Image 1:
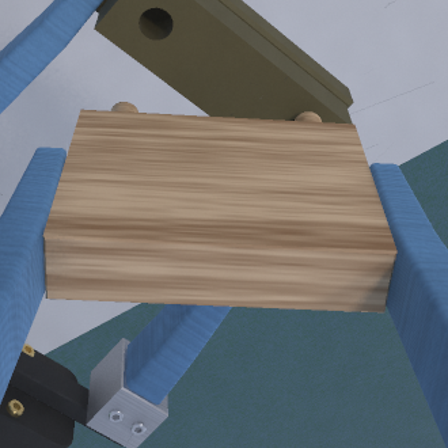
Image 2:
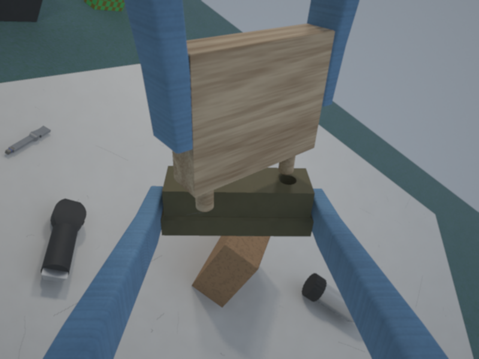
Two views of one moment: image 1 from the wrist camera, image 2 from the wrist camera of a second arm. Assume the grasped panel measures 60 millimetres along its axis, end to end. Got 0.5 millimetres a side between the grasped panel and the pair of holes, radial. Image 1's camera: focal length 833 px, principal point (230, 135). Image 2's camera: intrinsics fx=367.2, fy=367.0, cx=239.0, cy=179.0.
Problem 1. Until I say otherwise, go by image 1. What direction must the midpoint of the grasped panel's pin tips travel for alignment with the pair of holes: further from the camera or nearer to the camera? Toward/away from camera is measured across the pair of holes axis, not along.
Nearer
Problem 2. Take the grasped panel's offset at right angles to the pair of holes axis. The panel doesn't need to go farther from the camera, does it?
No, it doesn't.
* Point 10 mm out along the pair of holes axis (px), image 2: (239, 159)
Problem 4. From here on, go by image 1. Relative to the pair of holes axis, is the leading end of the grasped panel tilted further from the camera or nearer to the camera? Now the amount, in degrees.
Nearer, 0.1°
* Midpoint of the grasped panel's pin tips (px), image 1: (216, 118)
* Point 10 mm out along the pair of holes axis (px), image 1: (230, 99)
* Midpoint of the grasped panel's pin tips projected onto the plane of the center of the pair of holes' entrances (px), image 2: (248, 190)
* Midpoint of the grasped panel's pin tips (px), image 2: (248, 188)
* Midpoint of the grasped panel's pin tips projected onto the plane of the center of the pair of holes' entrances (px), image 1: (216, 115)
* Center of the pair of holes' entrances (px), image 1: (228, 80)
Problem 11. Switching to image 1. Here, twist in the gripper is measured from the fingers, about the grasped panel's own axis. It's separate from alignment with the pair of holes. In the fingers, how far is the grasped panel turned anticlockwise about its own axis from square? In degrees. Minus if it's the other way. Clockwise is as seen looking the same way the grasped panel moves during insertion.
0.0
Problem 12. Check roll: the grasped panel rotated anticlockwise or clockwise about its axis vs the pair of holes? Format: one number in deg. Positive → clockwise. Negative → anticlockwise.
-36.8
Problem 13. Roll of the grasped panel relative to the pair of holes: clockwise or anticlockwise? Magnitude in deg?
Anticlockwise, 36.8°
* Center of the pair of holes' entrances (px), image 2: (238, 179)
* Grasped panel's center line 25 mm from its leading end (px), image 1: (217, 172)
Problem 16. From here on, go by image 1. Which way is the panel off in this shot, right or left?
It's off to the left.
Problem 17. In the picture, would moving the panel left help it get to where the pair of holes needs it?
No
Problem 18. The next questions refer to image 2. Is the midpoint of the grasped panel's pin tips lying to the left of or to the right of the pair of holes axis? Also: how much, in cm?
Right, 0.44 cm
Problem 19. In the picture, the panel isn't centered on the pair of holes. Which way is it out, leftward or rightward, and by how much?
Rightward, 4.4 mm
